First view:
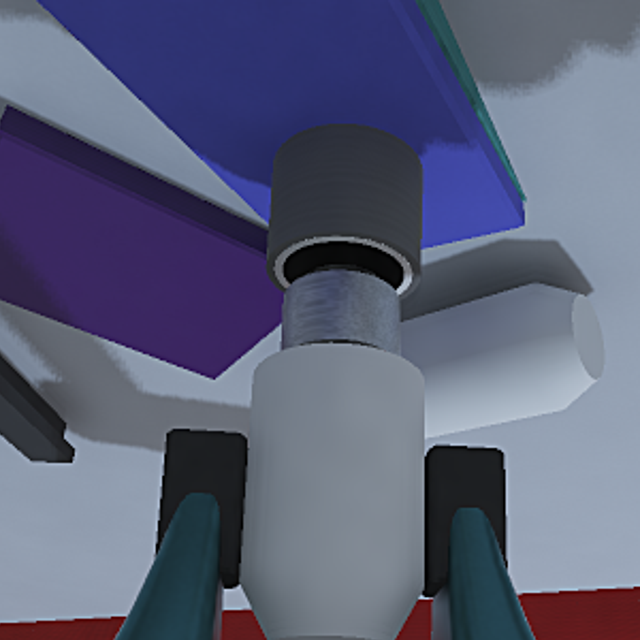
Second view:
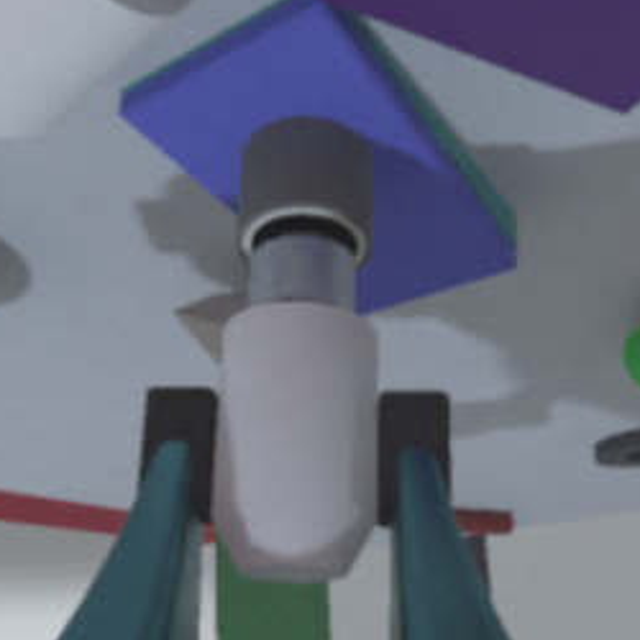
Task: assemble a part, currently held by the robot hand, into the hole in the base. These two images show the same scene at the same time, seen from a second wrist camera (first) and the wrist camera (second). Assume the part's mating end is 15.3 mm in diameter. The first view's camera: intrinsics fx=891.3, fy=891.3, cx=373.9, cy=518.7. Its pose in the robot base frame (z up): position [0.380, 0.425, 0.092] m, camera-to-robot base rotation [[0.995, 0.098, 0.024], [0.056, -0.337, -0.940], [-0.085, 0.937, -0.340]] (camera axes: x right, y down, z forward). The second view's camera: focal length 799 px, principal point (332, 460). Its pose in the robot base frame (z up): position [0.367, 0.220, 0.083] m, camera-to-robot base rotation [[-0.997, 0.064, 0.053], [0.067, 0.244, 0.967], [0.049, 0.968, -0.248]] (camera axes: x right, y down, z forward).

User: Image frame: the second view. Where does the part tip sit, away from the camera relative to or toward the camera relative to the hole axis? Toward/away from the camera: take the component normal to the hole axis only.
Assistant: toward

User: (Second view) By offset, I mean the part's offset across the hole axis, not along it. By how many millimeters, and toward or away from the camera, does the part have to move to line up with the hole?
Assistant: 0.9 mm away from the camera.

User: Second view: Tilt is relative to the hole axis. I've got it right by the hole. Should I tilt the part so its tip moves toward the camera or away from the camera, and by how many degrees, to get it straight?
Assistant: Tip away from the camera, 3°

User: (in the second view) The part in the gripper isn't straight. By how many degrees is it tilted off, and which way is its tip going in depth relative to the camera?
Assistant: 3°, tip toward the camera

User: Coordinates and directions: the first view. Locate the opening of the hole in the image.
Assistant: (343, 273)

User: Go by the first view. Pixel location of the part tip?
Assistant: (342, 287)

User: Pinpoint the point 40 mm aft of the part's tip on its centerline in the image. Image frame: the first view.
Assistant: (332, 583)

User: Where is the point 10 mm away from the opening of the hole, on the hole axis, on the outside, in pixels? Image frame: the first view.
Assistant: (340, 344)

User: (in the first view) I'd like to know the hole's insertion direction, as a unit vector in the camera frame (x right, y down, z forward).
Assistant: [0.03, -0.97, 0.24]

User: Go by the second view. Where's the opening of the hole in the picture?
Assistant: (304, 246)

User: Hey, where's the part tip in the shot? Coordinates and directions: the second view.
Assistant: (304, 251)

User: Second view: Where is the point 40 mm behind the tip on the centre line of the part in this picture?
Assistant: (294, 518)

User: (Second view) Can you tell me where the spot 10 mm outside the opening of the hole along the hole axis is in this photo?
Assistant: (302, 305)

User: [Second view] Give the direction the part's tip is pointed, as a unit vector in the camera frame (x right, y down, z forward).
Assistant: [0.02, -0.96, 0.29]

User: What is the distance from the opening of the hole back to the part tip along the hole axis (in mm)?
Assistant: 1.4 mm

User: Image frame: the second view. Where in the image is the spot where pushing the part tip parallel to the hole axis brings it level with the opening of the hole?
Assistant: (304, 243)

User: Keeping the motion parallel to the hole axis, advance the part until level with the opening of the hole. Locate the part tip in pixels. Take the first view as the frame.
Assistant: (342, 277)
